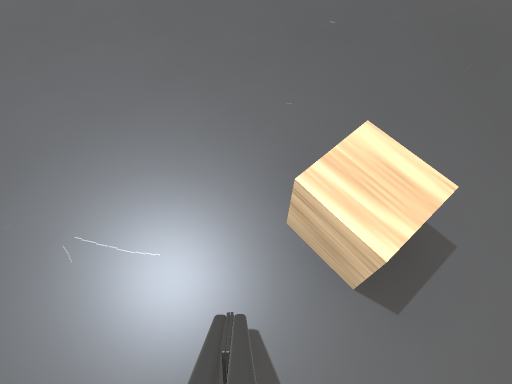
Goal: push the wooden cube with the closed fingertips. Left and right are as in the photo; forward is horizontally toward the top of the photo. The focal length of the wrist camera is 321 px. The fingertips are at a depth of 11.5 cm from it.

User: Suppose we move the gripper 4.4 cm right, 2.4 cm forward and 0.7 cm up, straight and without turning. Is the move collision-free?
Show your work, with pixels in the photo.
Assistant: Path of the gripper's tip: [231, 332] to [349, 259]
Height above the table: 0.8 cm to 1.5 cm
After 4.2 cm, a finger hits the wooden cube at [345, 254].
Answer: No.
